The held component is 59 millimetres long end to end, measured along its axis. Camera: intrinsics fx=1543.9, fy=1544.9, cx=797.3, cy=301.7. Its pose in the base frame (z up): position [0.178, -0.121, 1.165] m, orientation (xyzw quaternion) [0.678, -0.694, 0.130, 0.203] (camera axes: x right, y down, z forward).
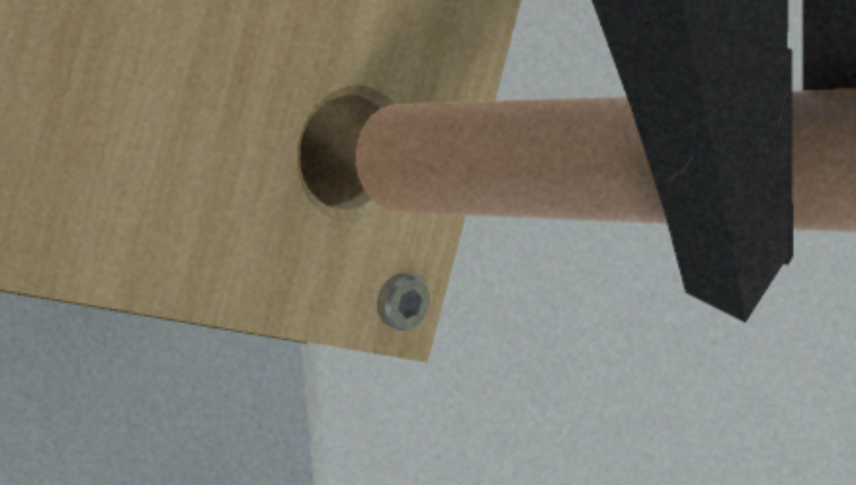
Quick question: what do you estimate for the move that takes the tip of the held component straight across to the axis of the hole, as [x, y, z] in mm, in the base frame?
[-0.6, -0.4, -0.3]

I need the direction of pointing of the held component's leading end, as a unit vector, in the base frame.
[-0.01, 0.38, -0.93]

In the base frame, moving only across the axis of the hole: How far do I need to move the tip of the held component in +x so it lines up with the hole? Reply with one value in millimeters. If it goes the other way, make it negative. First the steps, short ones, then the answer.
Move down in the image ≈ 0.5 mm, along [-0.98, 0.21, -0.03]
Move away from the camera ≈ 0.6 mm, along [-0.17, -0.88, -0.44]
x: 0.5 × -0.98 + 0.6 × -0.17 = -0.6 mm
Final answer: -0.6

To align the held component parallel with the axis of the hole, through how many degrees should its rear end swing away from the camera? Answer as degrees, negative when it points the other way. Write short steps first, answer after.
If it were straight, the held component would be seen about 39° from end-on
It's seen about 35° from end-on
Its rear end leans 39 - 35 = 4° toward the camera, so its leading end points away from the camera
Final answer: 4

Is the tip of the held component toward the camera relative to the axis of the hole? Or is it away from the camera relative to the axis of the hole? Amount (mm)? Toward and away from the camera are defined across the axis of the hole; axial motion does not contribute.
toward, 0.6 mm

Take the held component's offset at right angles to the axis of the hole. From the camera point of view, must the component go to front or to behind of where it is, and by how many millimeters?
To behind, 0.6 mm

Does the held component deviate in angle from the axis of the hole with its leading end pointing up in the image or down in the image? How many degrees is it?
down, 7°
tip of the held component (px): (402, 158)
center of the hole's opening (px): (355, 154)
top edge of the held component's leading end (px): (409, 104)
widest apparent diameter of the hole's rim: 115 px
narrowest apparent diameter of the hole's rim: 95 px
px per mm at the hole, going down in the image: 10.8
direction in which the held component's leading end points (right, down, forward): [-0.76, -0.06, 0.65]

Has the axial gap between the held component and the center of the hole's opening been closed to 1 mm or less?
no
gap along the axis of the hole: 7.4 mm
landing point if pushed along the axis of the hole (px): (351, 147)
